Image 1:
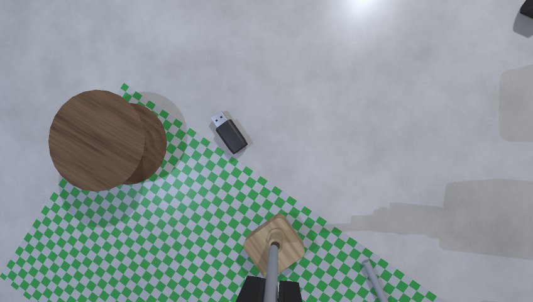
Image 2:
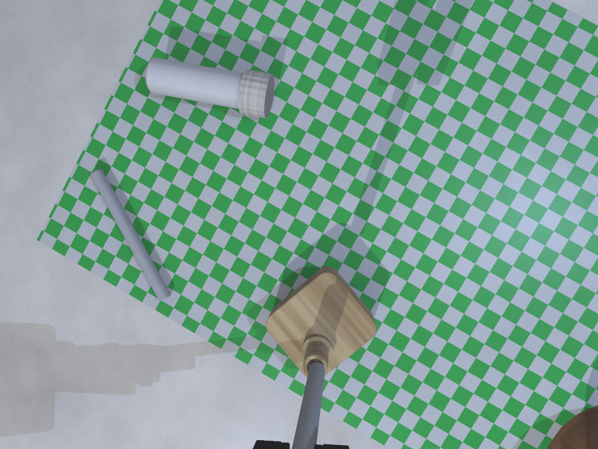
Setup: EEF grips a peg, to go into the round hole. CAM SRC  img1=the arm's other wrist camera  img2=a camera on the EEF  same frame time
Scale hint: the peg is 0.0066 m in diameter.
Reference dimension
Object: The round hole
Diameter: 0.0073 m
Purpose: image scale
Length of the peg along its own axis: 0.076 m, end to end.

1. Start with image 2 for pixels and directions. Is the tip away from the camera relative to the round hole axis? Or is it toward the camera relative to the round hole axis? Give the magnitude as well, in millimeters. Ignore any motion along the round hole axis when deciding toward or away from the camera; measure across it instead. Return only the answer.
Toward, 0.8 mm
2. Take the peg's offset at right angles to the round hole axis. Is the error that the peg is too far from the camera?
No
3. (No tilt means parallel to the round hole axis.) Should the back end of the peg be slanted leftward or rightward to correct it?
It should be slanted rightward.
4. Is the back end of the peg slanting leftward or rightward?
It slants leftward.
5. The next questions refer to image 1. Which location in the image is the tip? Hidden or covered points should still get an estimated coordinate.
[273, 249]
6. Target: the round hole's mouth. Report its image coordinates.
[275, 246]
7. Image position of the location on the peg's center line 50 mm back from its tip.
[271, 283]
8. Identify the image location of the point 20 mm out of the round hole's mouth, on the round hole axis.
[273, 256]
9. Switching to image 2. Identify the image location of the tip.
[317, 369]
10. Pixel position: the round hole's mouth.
[315, 367]
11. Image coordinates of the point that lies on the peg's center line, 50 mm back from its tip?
[305, 436]
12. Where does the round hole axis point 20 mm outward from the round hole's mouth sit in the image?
[313, 387]
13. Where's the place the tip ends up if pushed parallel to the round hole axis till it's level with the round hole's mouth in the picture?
[317, 365]
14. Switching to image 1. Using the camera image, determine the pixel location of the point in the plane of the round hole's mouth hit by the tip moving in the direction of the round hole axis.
[273, 247]
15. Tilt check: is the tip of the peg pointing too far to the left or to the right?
left
